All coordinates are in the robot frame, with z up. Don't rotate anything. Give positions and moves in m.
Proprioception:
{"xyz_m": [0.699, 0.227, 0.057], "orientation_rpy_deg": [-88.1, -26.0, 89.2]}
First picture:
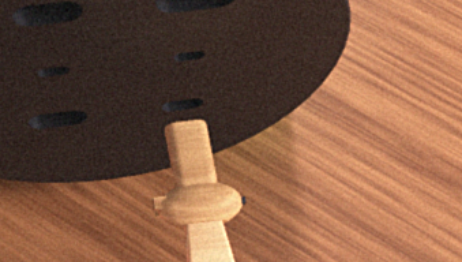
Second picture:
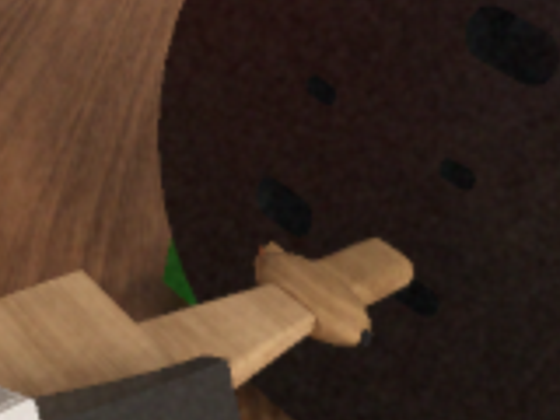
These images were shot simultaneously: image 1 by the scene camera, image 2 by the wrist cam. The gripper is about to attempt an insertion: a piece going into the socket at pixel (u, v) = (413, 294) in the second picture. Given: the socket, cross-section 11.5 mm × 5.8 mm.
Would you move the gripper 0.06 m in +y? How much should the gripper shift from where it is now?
[0.000, 0.060, 0.000]
